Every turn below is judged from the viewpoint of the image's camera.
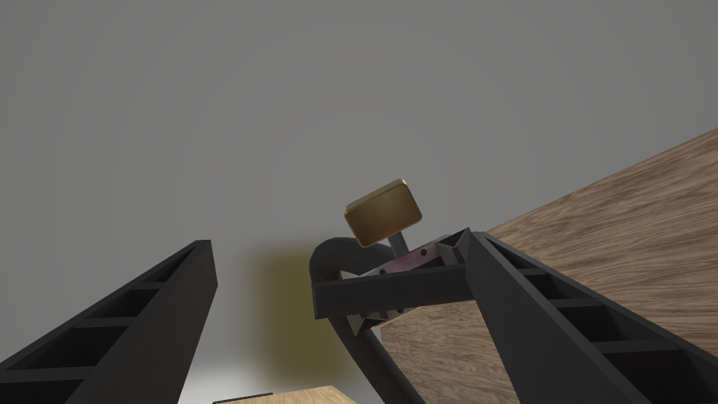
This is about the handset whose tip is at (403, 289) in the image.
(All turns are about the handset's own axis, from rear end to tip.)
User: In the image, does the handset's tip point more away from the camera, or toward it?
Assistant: Toward
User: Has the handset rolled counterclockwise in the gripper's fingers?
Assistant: No
